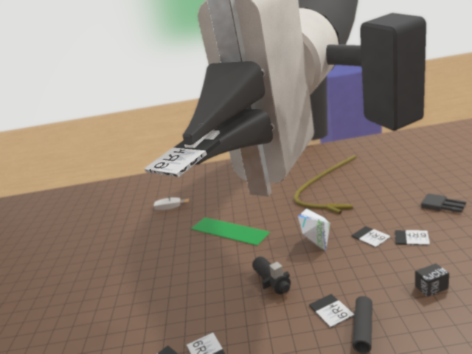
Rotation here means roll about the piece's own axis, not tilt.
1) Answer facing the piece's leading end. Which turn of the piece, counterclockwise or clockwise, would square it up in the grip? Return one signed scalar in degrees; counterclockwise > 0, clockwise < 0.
-5

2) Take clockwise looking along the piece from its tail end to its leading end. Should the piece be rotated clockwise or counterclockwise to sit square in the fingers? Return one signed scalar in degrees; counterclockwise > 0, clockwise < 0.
5
